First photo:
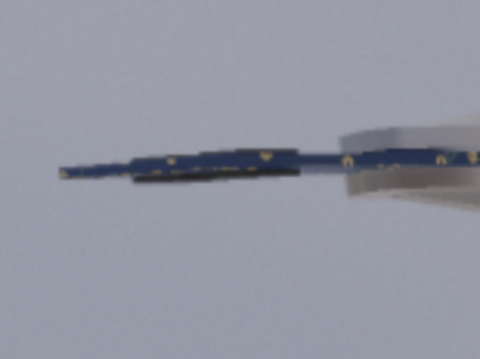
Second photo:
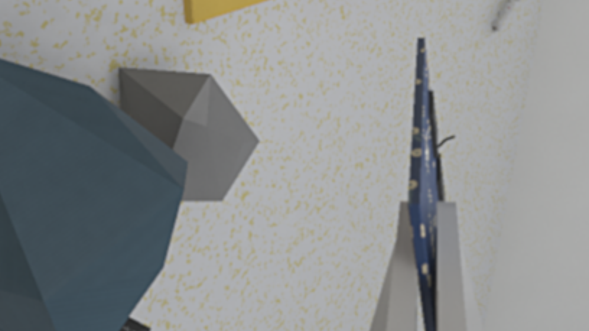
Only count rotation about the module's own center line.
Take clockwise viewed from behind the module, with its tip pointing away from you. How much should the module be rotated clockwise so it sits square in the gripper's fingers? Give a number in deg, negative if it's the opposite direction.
7
